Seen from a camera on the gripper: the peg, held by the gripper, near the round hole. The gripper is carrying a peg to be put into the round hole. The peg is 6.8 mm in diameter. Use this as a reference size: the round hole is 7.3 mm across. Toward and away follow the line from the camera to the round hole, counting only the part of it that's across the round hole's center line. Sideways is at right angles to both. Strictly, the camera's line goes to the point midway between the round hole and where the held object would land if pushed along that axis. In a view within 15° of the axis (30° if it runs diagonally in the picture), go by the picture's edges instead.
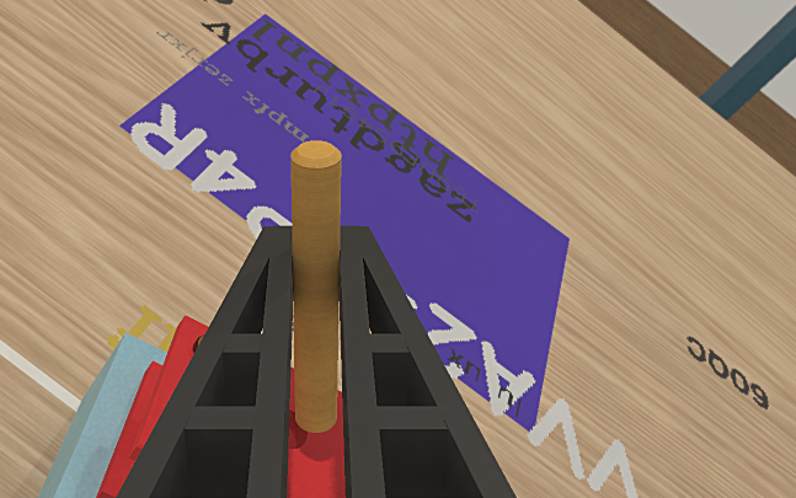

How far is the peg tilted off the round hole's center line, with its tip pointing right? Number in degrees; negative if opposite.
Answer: +29.4
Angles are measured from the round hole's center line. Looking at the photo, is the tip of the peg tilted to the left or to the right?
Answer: To the right.
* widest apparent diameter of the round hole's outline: 44 px
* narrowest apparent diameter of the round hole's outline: 34 px
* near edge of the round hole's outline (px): (276, 440)
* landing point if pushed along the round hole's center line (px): (295, 441)
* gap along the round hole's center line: 7.1 mm
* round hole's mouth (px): (288, 428)
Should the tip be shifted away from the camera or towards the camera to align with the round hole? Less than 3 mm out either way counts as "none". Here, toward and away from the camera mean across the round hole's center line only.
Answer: none
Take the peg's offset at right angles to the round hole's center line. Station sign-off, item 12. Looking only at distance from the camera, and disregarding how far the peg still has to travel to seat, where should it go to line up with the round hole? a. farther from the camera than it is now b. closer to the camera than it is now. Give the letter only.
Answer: a
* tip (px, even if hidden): (316, 420)
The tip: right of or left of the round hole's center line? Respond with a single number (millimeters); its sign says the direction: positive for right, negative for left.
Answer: +2.3
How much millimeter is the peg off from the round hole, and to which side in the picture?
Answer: 2.3 mm to the right
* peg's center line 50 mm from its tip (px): (316, 150)
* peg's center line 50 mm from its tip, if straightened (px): (504, 228)
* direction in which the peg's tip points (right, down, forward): [0.00, 0.87, 0.49]
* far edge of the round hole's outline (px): (299, 416)
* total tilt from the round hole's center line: 30.7 degrees
